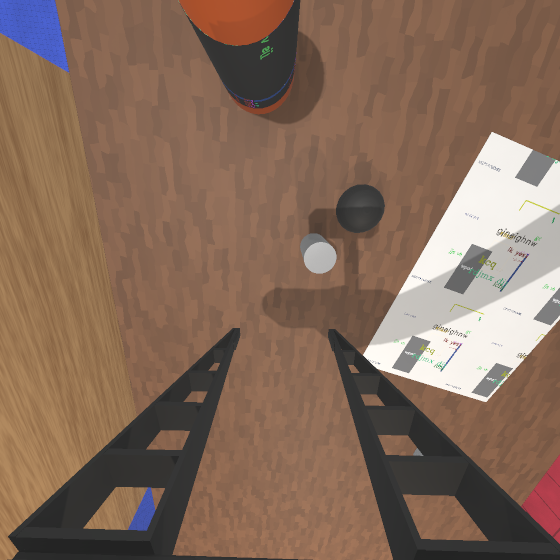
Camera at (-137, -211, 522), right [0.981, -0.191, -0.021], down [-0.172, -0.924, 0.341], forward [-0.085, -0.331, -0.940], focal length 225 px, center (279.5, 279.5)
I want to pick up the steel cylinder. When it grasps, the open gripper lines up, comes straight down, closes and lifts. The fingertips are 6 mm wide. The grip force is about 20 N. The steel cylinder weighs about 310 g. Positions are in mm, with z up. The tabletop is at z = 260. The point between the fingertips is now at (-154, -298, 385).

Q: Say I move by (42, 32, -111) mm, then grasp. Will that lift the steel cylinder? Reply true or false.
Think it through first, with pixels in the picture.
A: Open fingertips: (288, 245) and (344, 246)
Their height above the table: 14 mm
Way in: clear.
The fingers overlap it by 41 mm from their tips.
Width at the pads: 30 mm
Once gripped, the pads press on it head-on.
Weight: about 310 g
Center of mass: (316, 251), 3 mm horizontally from the middle of where it's gripped
The pads can hold that.
Answer: true

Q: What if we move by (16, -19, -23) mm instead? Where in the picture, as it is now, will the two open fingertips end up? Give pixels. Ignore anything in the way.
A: (269, 332) and (345, 333)

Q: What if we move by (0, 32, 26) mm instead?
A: (217, 309) and (330, 311)
